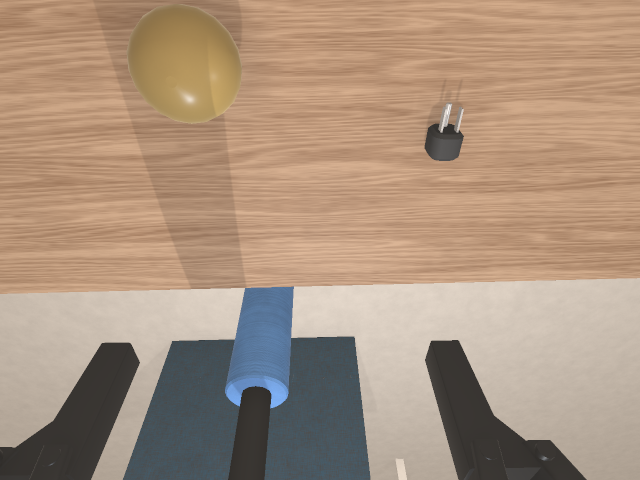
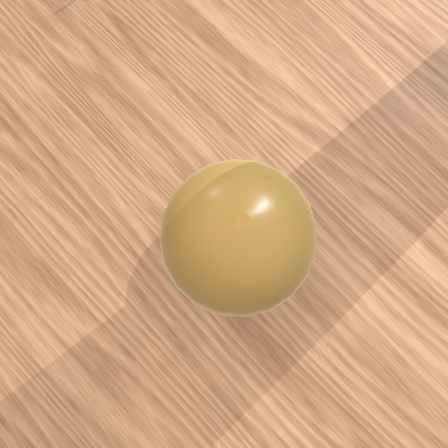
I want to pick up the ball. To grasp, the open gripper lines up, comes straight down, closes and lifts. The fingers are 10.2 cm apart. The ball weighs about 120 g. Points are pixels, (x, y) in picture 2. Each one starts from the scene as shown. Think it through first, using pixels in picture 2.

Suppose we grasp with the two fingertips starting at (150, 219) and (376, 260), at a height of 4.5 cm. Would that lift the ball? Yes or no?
Way in: clear.
The fingers overlap it by 2.8 cm from their tips.
Width at the pads: 6.9 cm
Once gripped, the pads press on it about 10° from head-on.
Weight: about 120 g
Center of mass: (237, 237), 0.0 cm horizontally from the middle of where it's gripped
The pads can hold that.
Answer: Yes

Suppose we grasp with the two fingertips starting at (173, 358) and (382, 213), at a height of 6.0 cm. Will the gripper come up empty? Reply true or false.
Way in: clear.
The fingers overlap it by 0.5 cm from their tips.
They meet a corner or a slope.
That's too steep for friction to hold.
Answer: true

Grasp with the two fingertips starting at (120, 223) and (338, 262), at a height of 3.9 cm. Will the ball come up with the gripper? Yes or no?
Way in: clear.
The fingers overlap it by 3.4 cm from their tips.
Width at the pads: 7.2 cm
Once gripped, the pads press on it about 10° from head-on.
Weight: about 120 g
Center of mass: (237, 237), 0.4 cm horizontally from the middle of where it's gripped
The pads can hold that.
Answer: Yes
